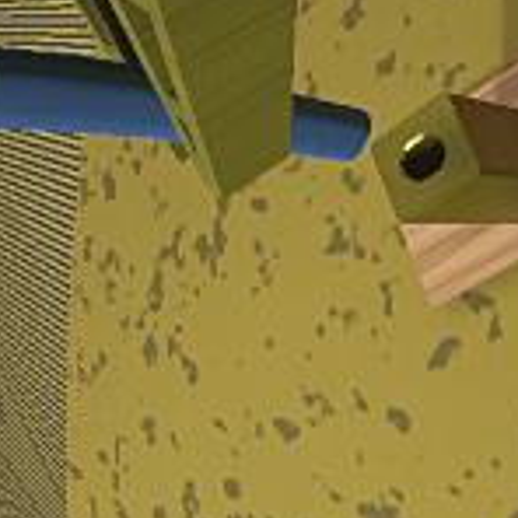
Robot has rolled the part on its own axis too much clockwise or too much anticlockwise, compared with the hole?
anticlockwise
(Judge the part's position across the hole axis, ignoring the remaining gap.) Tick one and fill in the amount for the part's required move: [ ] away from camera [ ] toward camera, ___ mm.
Toward camera, 4.1 mm
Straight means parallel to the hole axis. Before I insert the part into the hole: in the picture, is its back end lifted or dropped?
Lifted
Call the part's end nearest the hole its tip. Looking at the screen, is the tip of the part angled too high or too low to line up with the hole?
Too low
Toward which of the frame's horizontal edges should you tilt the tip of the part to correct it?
Toward the top edge
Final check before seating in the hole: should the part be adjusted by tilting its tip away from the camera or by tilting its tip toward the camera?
It should be adjusted by tilting its tip 5° toward the camera.
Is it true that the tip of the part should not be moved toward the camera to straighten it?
No
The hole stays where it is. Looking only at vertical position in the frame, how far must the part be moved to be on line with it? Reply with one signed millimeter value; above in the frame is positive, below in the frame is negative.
-2.4 mm
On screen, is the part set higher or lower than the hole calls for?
higher
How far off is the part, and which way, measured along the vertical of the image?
2.4 mm toward the top
